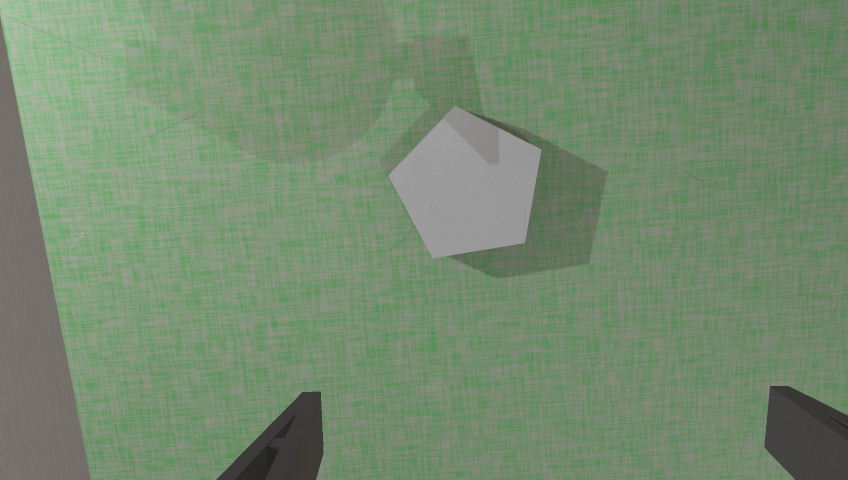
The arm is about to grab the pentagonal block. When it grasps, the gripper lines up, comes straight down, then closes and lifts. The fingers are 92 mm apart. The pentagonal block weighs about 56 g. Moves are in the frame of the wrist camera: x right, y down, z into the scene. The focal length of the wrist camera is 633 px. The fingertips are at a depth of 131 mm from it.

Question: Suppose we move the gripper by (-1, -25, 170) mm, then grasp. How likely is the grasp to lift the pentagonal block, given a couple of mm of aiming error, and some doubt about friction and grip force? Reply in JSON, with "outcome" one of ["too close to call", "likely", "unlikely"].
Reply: {"outcome": "unlikely"}

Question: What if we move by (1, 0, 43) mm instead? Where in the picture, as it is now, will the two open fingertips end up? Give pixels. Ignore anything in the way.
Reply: (352, 377) and (686, 373)

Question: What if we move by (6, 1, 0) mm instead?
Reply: (351, 426) and (796, 421)

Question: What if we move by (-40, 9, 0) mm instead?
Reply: (131, 465) and (575, 459)

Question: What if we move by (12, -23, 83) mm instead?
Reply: (397, 284) and (670, 280)

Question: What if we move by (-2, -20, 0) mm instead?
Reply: (310, 327) and (755, 321)

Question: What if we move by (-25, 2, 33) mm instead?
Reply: (247, 393) and (601, 389)

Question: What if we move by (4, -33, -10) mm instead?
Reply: (332, 263) and (812, 257)

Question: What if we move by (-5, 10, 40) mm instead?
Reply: (327, 416) and (668, 412)
